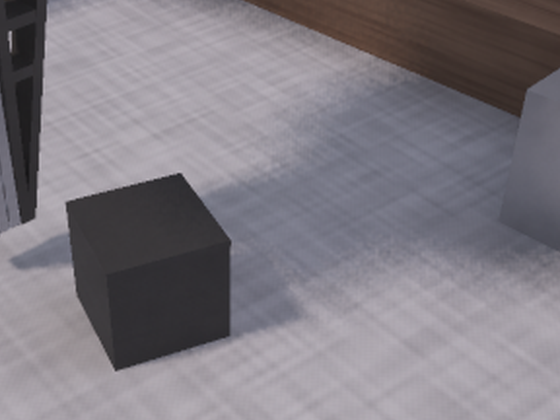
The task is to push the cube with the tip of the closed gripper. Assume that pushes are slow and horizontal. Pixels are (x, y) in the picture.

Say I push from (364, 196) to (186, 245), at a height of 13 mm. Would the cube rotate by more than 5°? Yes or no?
No
